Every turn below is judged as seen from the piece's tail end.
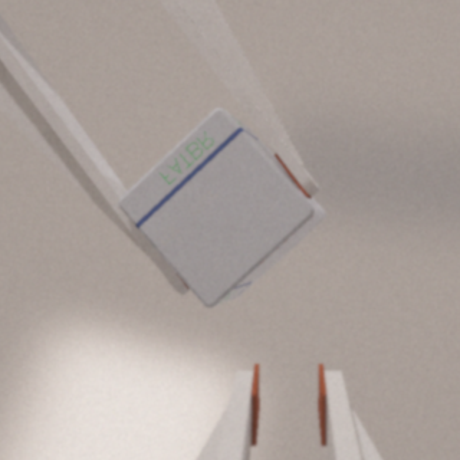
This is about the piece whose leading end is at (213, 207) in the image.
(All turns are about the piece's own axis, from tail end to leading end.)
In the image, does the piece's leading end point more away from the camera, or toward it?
toward

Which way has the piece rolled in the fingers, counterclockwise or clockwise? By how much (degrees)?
clockwise, 5°
